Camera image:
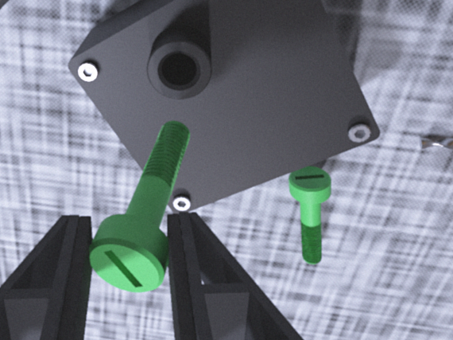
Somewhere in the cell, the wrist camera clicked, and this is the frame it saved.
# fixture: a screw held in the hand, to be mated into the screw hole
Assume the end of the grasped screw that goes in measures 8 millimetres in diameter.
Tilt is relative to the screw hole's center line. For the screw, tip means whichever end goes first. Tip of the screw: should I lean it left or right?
Left.
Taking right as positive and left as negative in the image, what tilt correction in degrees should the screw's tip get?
-9.8°
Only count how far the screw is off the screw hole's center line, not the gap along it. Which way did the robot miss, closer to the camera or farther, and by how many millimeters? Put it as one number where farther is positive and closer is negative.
+14.4 mm
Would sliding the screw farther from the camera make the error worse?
Yes
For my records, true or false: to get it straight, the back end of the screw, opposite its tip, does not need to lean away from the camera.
True
